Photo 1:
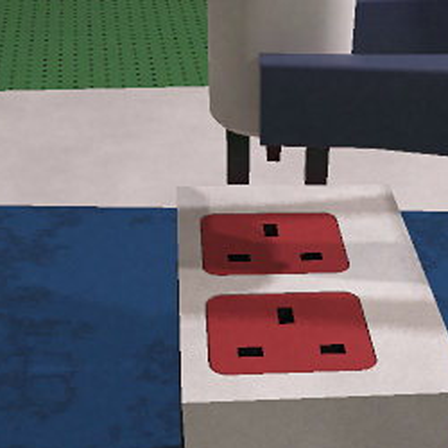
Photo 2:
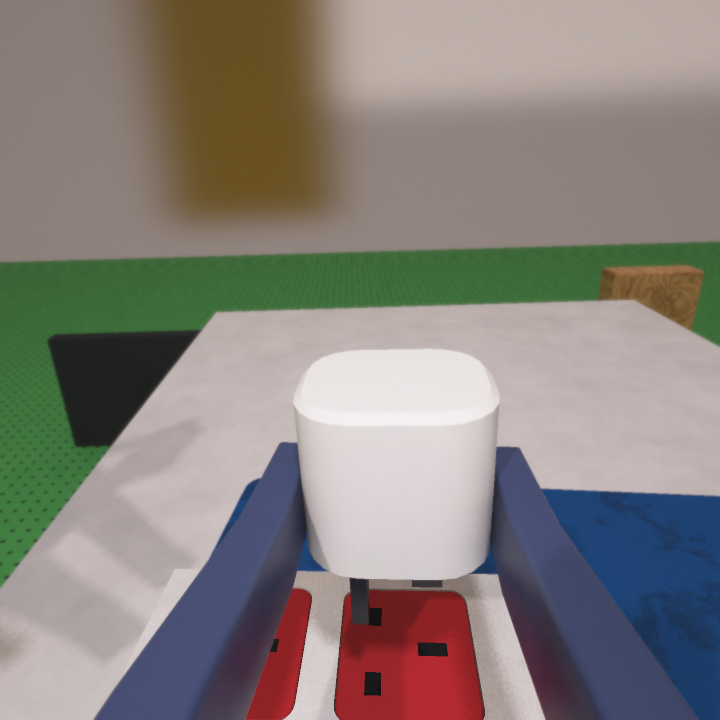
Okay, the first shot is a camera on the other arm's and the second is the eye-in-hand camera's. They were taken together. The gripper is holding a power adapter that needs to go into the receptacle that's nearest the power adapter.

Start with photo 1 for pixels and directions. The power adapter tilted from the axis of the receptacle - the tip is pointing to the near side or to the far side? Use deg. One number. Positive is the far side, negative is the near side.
1
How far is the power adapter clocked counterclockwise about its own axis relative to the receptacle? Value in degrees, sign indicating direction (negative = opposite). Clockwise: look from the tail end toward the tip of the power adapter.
-1
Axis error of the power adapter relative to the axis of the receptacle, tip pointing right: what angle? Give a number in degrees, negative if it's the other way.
-1
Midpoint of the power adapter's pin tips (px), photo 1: (274, 167)
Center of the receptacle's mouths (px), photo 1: (272, 242)
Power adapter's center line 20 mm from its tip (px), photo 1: (276, 98)
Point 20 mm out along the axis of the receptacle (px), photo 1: (273, 180)
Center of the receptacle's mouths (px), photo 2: (406, 648)
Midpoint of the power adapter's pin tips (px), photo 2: (399, 582)
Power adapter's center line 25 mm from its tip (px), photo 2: (397, 507)
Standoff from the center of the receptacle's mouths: 25 mm
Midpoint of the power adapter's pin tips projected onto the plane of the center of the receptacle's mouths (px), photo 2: (398, 648)
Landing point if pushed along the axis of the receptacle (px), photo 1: (273, 245)
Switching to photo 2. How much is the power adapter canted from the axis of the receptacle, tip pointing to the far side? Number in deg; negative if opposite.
1
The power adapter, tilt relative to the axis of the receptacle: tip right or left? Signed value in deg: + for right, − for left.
1
